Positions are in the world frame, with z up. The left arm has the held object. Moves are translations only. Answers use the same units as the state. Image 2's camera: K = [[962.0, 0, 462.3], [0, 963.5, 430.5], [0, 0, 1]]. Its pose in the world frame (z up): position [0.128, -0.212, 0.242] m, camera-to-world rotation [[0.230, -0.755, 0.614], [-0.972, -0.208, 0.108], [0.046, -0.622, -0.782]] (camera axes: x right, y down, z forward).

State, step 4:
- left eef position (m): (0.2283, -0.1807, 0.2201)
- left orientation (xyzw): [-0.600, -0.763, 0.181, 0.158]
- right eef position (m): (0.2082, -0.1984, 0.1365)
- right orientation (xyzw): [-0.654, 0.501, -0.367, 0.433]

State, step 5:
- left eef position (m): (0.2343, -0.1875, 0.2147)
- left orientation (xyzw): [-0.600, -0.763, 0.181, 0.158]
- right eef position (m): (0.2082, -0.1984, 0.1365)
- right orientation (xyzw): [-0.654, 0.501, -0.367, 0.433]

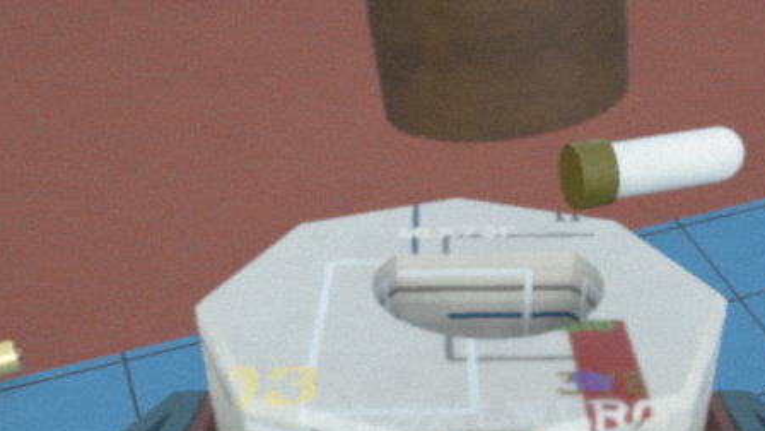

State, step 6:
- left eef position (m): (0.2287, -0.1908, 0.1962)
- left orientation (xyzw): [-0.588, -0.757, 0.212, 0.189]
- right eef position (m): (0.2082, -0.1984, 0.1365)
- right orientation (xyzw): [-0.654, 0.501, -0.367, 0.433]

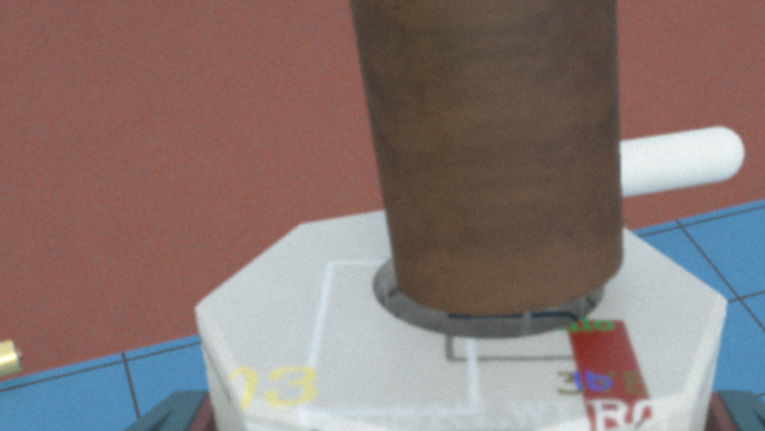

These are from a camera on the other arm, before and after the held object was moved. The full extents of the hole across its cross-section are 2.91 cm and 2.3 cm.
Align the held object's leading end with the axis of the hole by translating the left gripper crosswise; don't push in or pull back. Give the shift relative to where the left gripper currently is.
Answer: (-0.0013, 0.0023, 0.0001)
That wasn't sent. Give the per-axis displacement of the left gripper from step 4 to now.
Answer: (0.0004, -0.0101, -0.0239)
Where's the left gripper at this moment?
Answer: (0.2287, -0.1908, 0.1962)
